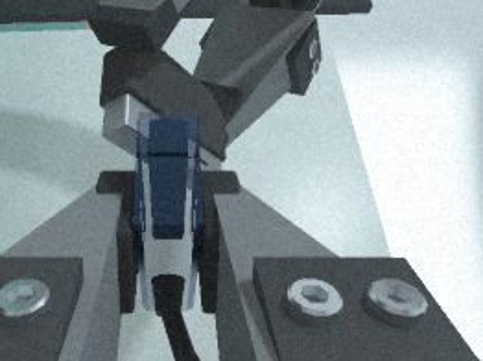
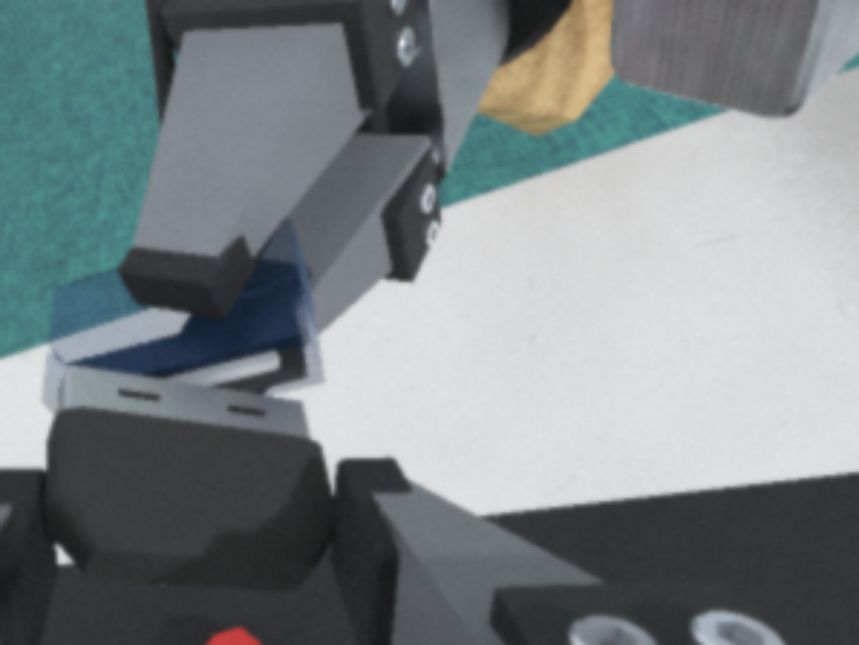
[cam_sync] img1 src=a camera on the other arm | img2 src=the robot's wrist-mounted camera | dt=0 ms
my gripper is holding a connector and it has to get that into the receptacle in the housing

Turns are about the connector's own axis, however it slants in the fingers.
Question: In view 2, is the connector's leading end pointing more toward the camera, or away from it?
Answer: away

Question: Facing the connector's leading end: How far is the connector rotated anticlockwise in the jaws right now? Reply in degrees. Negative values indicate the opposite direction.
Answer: 19

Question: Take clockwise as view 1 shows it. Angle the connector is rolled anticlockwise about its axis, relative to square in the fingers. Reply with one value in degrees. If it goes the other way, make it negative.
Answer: 19

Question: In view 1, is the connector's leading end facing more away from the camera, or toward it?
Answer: toward
